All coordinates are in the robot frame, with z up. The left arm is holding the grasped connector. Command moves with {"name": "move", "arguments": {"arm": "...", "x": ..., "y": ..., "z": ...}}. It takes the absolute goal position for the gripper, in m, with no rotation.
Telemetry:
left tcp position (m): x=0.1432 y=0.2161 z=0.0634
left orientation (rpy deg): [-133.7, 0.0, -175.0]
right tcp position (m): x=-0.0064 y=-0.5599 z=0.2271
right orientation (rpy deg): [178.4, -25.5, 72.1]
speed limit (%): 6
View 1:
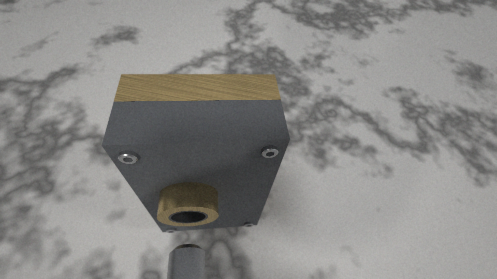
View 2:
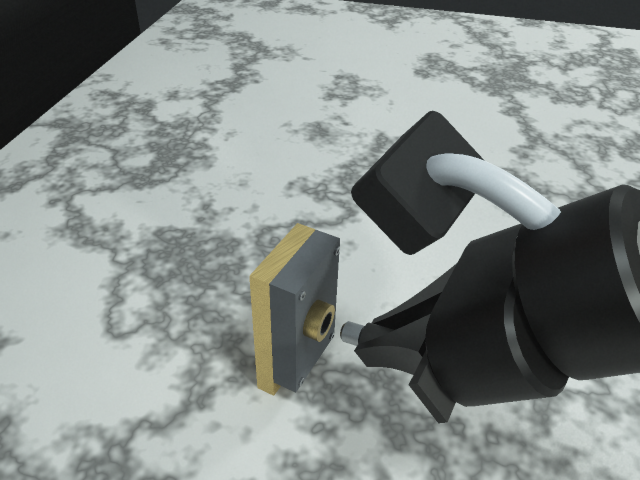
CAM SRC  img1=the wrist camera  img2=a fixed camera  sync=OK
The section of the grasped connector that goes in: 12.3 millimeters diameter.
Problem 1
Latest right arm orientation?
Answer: [178.4, -25.5, 72.1]

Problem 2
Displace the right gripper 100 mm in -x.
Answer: {"name": "move", "arguments": {"arm": "right", "x": -0.1064, "y": -0.5599, "z": 0.2271}}
